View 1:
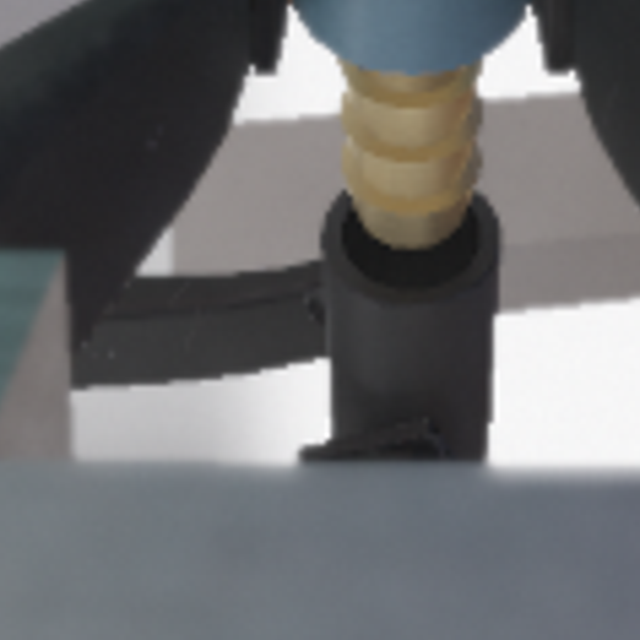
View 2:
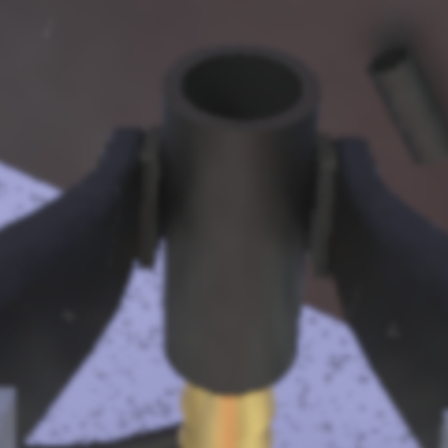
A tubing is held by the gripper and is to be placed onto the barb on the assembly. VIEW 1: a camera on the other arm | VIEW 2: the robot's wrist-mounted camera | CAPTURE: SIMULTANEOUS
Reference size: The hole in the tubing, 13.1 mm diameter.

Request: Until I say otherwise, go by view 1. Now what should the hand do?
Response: It's lined up and straight, so guide it straight on.
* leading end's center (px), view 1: x=411, y=233
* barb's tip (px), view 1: x=411, y=205
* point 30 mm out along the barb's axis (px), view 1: x=410, y=396
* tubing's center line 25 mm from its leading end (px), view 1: x=410, y=390
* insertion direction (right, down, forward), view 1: [-0.01, -0.77, -0.64]
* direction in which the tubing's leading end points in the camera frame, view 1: [-0.01, -0.77, -0.64]
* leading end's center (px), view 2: x=230, y=345
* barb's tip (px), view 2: x=229, y=368
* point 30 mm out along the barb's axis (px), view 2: x=237, y=182
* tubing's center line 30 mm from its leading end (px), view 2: x=238, y=154
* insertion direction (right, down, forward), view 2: [-0.01, 0.82, 0.57]
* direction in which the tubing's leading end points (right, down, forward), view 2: [-0.01, 0.82, 0.57]
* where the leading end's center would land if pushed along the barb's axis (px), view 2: x=229, y=368
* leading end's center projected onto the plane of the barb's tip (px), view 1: x=411, y=205
